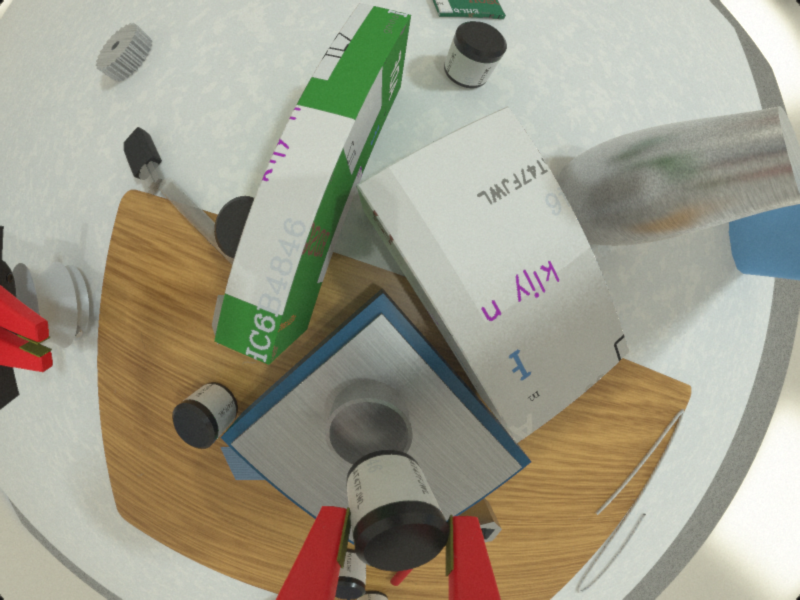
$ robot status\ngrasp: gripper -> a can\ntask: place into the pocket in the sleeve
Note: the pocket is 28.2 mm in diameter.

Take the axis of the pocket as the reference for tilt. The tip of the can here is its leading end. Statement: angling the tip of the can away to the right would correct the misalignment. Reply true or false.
true
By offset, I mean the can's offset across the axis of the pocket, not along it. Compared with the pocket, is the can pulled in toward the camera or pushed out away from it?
Pushed out
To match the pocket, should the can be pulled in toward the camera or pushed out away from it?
Pulled in
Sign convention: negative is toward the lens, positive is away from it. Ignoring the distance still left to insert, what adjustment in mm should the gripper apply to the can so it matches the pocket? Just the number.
-10
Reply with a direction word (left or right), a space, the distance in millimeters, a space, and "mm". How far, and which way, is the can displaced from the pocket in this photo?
right 5 mm
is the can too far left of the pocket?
no
